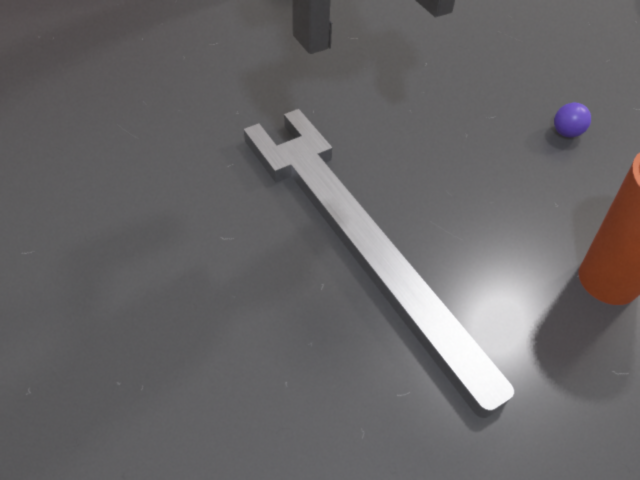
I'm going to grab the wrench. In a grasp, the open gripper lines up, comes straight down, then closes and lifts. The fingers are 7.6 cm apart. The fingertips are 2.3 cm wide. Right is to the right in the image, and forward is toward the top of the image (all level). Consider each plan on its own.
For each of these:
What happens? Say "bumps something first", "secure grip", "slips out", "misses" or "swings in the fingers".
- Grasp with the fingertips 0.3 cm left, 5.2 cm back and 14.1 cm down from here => secure grip
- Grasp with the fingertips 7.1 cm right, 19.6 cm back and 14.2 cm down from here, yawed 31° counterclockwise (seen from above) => swings in the fingers
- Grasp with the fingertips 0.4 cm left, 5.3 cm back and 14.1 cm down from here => secure grip
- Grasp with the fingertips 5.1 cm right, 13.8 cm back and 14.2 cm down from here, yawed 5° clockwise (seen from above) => swings in the fingers
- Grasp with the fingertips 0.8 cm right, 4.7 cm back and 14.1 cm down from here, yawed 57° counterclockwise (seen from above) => bumps something first
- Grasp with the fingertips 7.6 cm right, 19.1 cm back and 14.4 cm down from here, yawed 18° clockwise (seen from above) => swings in the fingers
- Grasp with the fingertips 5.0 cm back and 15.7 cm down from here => bumps something first
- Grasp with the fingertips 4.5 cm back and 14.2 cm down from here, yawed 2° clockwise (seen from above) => secure grip
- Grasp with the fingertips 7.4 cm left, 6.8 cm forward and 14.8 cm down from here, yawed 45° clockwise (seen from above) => bumps something first
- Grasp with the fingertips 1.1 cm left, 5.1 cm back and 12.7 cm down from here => misses
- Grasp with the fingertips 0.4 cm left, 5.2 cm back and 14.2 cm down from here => secure grip
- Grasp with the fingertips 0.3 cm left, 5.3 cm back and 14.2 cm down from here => secure grip
